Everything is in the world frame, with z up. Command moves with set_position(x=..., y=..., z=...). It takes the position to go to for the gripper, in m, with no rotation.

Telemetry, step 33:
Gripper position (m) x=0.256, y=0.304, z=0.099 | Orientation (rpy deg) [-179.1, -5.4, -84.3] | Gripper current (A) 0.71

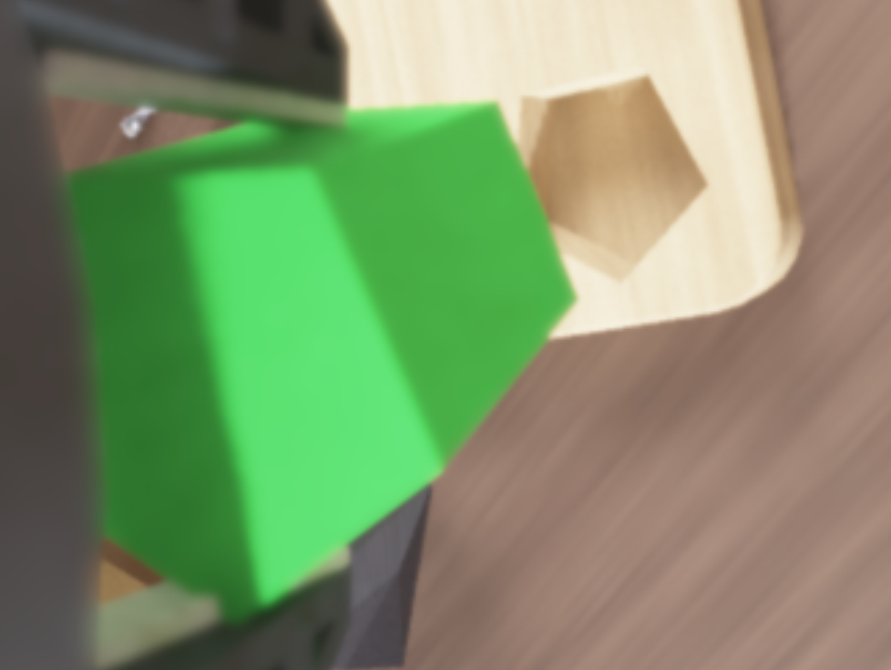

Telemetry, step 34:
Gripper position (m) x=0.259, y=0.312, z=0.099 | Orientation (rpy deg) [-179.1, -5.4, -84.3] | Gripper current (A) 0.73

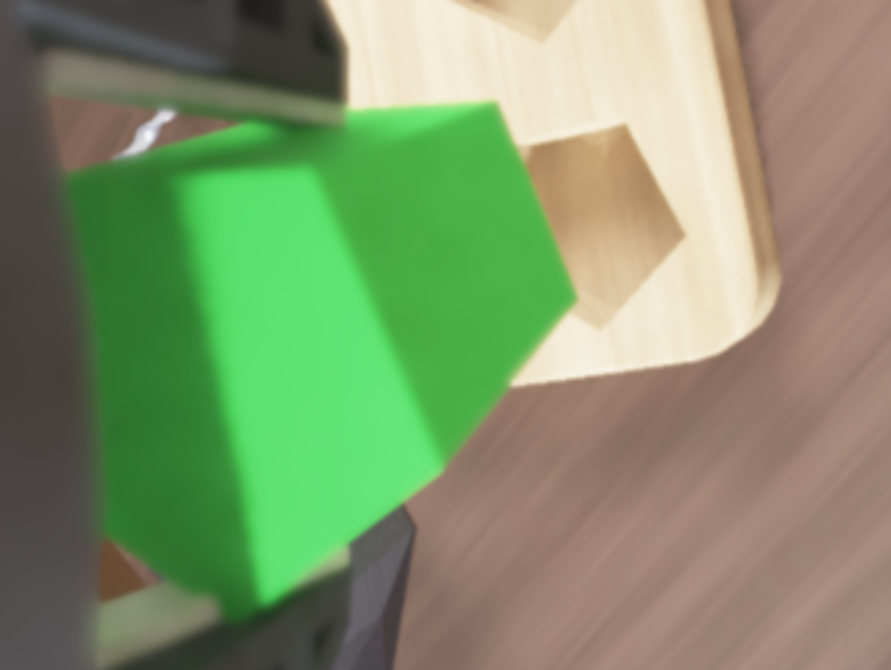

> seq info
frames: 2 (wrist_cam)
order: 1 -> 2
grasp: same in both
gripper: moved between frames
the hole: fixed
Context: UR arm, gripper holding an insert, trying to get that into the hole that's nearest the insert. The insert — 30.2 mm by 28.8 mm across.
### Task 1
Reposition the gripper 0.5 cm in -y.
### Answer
set_position(x=0.259, y=0.307, z=0.099)
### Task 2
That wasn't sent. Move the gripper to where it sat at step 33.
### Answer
set_position(x=0.256, y=0.304, z=0.099)
